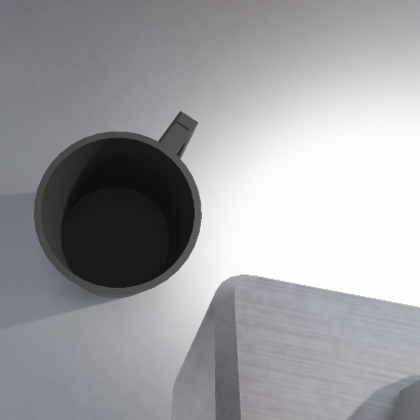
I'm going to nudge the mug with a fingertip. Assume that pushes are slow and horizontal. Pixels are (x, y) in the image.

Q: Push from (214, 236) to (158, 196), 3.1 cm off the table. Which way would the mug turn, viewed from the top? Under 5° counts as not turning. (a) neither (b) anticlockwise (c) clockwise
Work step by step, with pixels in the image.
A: In the image, it goes mostly left.
The center of mass is at (121, 221).
The push's line passes above the center of mass.
Pushing left, above the center of mass, turns it counterclockwise.
Answer: b
